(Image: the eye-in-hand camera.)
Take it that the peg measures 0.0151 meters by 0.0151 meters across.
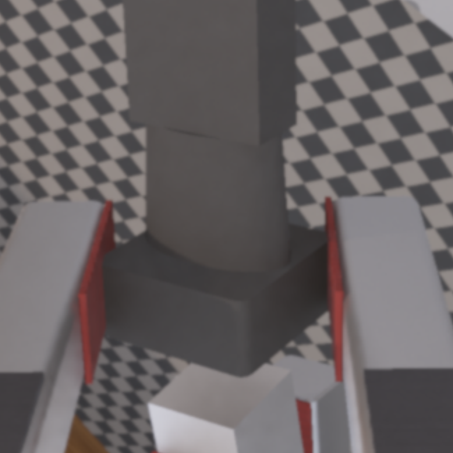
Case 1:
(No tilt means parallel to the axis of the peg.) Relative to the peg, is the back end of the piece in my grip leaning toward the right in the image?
Yes

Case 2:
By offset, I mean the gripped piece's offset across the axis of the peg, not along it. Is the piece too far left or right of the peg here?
right

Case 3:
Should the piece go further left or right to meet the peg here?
left

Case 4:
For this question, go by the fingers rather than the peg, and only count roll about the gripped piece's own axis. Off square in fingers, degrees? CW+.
+31°

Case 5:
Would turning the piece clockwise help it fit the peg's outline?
Yes.

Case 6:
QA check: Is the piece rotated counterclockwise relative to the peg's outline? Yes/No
Yes

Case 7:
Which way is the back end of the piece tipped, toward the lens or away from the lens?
Away from the lens
